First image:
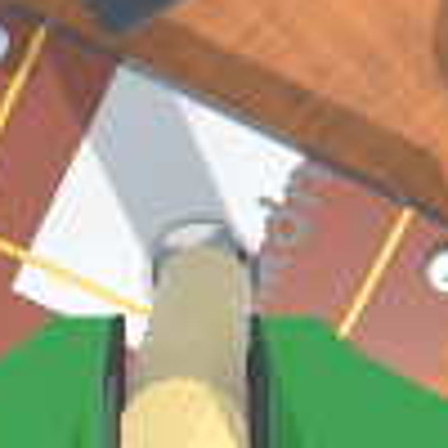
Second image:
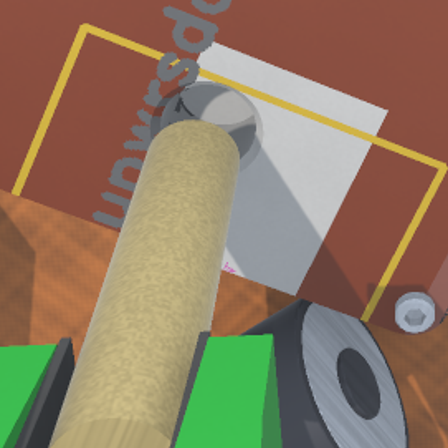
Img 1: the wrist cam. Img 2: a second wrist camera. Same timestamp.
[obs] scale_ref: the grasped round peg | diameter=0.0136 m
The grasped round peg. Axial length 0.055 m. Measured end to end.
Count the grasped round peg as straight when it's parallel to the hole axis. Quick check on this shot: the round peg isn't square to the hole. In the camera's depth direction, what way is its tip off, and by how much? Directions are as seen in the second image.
Away from the camera, 2°

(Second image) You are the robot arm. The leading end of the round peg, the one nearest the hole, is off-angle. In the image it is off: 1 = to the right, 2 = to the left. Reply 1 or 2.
2

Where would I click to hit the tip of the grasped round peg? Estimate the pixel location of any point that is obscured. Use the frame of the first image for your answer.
(204, 291)

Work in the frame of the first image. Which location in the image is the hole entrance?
(201, 274)

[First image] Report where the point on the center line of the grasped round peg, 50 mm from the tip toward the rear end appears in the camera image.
(185, 420)

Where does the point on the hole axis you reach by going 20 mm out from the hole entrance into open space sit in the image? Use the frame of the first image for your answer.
(202, 311)

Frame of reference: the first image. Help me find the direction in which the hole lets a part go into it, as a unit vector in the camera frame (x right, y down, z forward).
[-0.04, -0.18, 0.98]

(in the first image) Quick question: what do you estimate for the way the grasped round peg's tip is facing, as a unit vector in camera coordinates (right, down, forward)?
[0.01, -0.20, 0.98]

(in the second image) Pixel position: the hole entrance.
(206, 131)

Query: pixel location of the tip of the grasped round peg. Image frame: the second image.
(193, 161)

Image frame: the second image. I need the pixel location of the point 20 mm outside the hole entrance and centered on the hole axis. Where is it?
(180, 211)

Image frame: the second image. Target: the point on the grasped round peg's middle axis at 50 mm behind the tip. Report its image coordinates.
(124, 431)

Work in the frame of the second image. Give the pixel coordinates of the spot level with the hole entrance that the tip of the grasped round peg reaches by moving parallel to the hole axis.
(204, 129)

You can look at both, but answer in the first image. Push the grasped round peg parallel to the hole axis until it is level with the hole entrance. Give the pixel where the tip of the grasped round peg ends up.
(203, 276)

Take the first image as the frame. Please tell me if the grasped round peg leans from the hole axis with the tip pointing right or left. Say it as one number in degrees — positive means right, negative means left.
3

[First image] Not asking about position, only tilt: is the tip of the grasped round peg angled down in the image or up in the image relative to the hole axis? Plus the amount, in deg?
Up, 1 deg
